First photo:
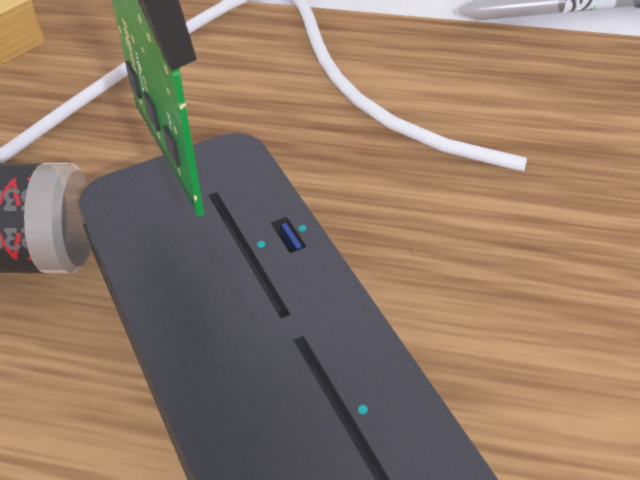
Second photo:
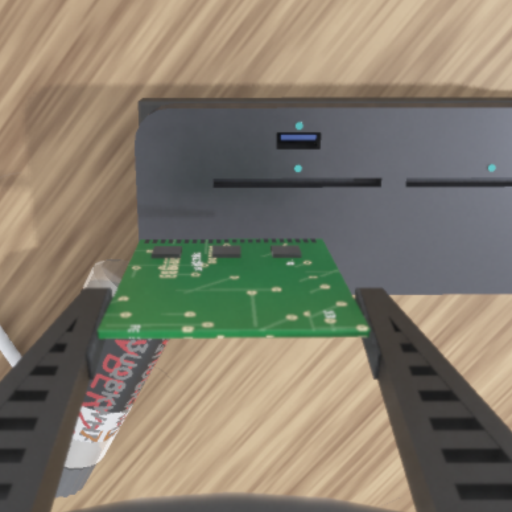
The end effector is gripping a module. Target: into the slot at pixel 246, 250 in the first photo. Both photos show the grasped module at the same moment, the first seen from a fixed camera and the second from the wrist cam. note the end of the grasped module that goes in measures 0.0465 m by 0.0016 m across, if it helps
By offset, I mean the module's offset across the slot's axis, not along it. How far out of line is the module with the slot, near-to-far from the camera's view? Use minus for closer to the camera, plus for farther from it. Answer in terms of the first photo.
+15.9 mm
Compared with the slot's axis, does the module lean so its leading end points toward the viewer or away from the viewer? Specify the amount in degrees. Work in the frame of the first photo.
Toward, 0.4°
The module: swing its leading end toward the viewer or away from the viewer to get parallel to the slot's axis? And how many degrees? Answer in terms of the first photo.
Away, 0.4°
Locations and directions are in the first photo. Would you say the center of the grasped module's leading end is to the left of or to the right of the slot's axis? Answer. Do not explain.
Left
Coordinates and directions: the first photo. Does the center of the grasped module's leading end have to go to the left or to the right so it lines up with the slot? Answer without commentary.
Right
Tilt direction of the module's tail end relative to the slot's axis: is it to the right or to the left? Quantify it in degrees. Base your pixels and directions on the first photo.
Right, 1.3°
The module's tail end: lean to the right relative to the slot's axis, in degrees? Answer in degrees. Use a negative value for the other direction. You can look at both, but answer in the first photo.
1.3
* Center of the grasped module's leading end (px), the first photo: (167, 156)
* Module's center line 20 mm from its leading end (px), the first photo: (154, 90)
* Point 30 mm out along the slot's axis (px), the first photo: (233, 163)
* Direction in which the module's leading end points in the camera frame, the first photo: [0.01, 0.68, 0.73]
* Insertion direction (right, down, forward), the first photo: [0.04, 0.67, 0.74]
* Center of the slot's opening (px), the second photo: (297, 182)
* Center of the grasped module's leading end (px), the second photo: (231, 241)
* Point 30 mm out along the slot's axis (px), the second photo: (310, 208)
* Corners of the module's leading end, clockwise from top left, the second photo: (141, 239), (320, 238), (320, 244), (142, 245)
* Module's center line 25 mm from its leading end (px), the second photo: (232, 271)
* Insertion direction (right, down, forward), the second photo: [-0.01, -0.31, 0.95]
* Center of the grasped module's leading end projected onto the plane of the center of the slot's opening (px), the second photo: (230, 219)
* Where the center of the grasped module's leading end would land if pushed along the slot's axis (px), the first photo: (181, 218)
